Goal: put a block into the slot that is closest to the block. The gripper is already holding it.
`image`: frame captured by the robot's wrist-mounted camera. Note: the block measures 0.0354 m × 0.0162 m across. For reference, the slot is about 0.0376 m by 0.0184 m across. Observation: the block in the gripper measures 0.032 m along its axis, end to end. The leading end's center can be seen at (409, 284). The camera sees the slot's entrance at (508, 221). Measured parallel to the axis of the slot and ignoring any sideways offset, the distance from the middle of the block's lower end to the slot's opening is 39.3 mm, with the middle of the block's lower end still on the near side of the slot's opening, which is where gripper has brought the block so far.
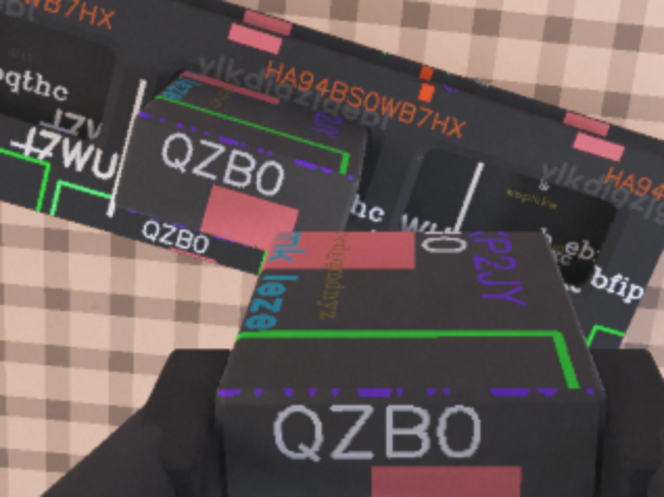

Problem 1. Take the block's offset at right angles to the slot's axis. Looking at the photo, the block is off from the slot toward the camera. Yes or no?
Yes
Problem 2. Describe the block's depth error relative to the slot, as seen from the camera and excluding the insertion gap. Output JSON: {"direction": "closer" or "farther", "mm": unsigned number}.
{"direction": "closer", "mm": 12.7}
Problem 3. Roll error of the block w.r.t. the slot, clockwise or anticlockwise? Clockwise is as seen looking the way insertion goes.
anticlockwise
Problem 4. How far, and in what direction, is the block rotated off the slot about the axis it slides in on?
18 degrees counterclockwise
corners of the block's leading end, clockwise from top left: (280, 235), (539, 234), (534, 332), (284, 333)
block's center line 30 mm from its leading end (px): (410, 454)
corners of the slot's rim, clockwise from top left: (427, 146), (621, 206), (585, 292), (396, 235)
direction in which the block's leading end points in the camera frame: [0.00, -0.24, 0.97]
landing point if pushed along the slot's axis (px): (410, 170)
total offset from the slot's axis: 20.8 mm
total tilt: 0°
